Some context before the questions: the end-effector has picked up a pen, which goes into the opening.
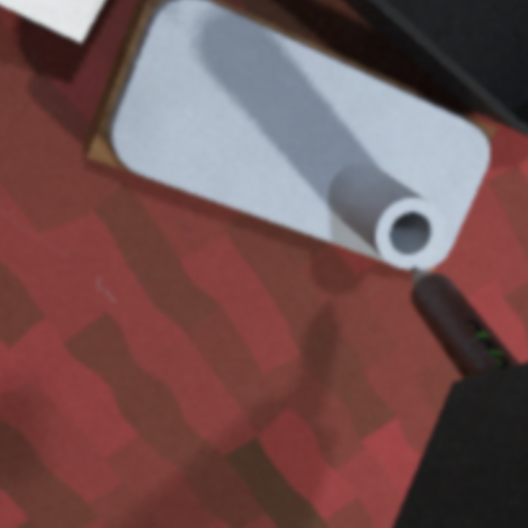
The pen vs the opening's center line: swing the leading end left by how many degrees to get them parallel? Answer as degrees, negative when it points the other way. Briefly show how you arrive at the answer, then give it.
Leading end at [413, 268]
50 mm back along its center line: [474, 349]
If it were straight, that would be at [502, 343]
The difference has a component of 27.1 px left
At about 4.52 px/mm, that's 27.1 / 4.52 = 6.0 mm
Its back end leans asin(6.0 / 50) = 7° that way, so its leading end points right
Answer: +7
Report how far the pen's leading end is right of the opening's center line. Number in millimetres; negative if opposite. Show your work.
Leading end at [413, 268], opening at [410, 233]
Gap along the axis ≈ 11.0 mm
Pushed straight in, it lands at [397, 254]
Its miss has a component of 14.1 px left
Scale that way ≈ 3.75 px/mm
Offset = 14.1 / 3.75 = 3.8 mm
Answer: -3.8
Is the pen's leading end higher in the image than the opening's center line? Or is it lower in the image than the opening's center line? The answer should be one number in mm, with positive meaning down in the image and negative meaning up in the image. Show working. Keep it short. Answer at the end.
Leading end at [413, 268], opening at [410, 233]
Gap along the axis ≈ 11.0 mm
Pushed straight in, it lands at [397, 254]
Its miss has a component of 19.2 px down in the image
Scale that way ≈ 3.74 px/mm
Offset = 19.2 / 3.74 = 5.1 mm
Answer: +5.1
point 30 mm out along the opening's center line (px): [458, 270]
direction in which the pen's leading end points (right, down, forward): [-0.34, -0.38, 0.86]
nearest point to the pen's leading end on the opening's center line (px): [427, 246]
